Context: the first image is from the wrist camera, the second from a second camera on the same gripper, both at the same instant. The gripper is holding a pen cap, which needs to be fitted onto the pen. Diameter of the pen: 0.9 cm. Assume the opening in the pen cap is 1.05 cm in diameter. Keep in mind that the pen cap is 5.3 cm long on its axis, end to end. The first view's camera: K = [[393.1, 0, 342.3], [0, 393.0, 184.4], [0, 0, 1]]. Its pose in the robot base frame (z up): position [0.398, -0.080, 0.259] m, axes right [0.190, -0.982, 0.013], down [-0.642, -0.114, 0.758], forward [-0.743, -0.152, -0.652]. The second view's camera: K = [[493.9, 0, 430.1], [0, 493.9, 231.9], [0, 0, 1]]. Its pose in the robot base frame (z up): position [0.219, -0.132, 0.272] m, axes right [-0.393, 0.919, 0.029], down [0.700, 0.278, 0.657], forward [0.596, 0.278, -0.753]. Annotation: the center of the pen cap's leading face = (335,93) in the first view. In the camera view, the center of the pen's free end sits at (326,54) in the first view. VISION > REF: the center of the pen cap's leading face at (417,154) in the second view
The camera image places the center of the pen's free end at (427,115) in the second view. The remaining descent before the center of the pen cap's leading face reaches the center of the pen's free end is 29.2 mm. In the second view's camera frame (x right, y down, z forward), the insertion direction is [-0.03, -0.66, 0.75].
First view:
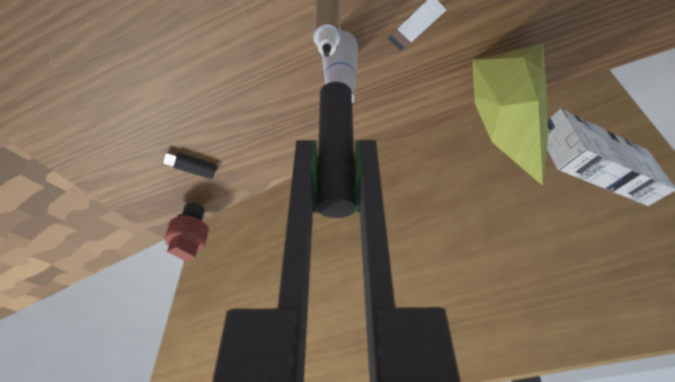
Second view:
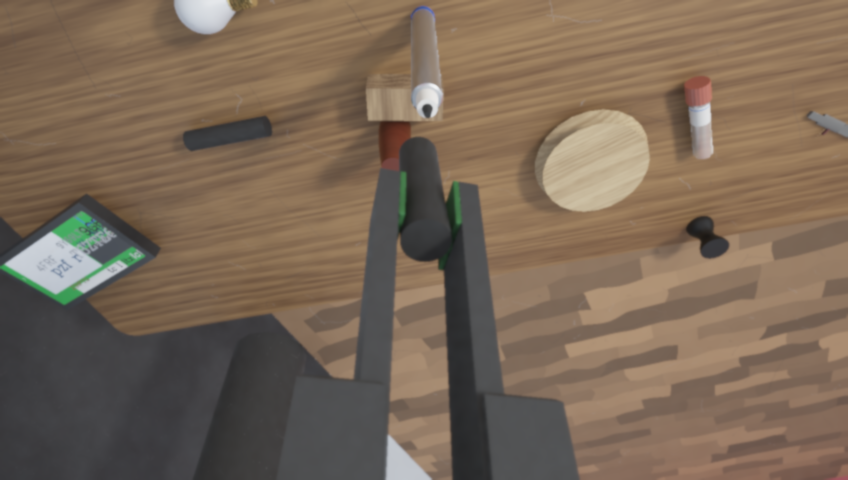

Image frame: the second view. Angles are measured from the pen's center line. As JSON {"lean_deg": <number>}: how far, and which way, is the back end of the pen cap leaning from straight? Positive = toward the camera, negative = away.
{"lean_deg": 8}
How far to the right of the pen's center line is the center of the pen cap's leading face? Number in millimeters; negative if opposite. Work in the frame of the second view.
-4
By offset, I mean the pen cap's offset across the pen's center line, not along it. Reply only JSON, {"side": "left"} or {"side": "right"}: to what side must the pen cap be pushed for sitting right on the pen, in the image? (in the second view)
{"side": "right"}
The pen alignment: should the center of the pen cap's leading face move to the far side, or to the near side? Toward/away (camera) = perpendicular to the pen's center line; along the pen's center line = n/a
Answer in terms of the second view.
Far side
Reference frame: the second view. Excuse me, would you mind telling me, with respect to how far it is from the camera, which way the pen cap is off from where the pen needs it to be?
Too near the camera
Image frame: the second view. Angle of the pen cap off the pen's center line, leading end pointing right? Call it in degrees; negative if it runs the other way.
-2
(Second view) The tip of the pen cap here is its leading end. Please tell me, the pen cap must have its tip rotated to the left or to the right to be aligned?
To the right.
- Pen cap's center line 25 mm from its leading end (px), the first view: (336,141)
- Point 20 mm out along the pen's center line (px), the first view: (325,80)
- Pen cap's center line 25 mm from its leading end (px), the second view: (421,188)
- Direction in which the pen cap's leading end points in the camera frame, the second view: [-0.06, -0.54, 0.84]
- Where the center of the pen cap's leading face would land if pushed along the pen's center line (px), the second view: (417,113)
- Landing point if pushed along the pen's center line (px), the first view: (335,54)
